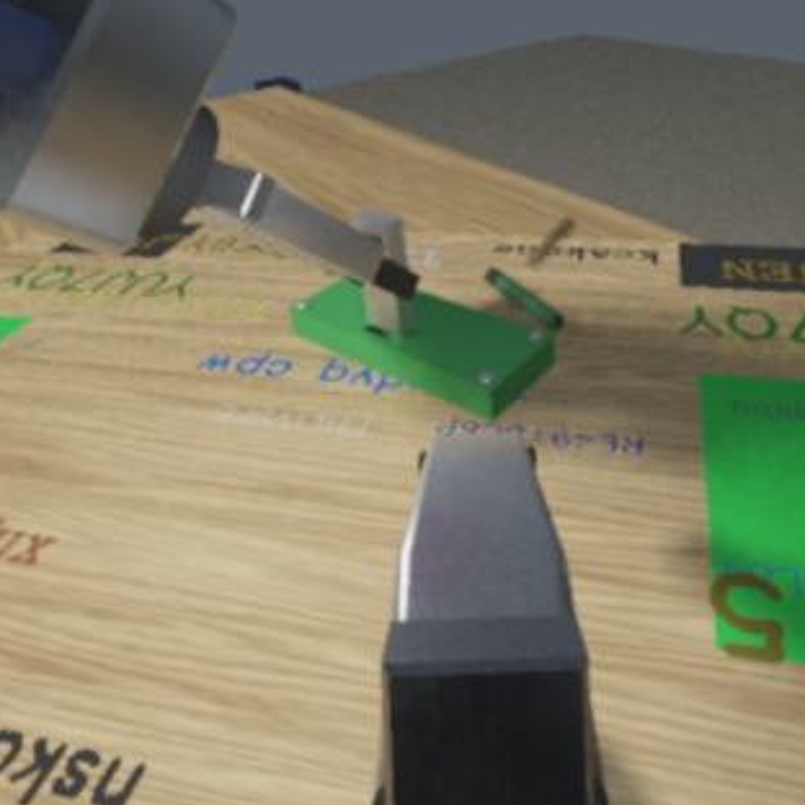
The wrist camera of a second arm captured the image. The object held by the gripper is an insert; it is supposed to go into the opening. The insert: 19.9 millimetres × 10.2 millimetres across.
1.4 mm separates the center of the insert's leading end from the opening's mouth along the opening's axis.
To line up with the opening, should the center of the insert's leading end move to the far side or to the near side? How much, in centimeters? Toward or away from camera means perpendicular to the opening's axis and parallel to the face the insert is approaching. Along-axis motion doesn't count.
Hard to tell from this view: somewhere between 0.6 cm to the near side and 0.4 cm to the far side. I'd look again from closer, or from another side.
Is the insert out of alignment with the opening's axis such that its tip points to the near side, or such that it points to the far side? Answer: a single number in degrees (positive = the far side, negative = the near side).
0
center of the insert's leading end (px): (392, 324)
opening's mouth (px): (389, 328)
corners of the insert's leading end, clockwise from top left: (368, 323), (384, 313), (415, 325), (400, 335)
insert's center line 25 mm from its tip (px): (385, 275)
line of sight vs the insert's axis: 59 degrees
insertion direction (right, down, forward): [0.06, 0.88, 0.46]
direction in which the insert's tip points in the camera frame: [0.07, 0.88, 0.46]
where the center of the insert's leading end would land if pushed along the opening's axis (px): (392, 326)
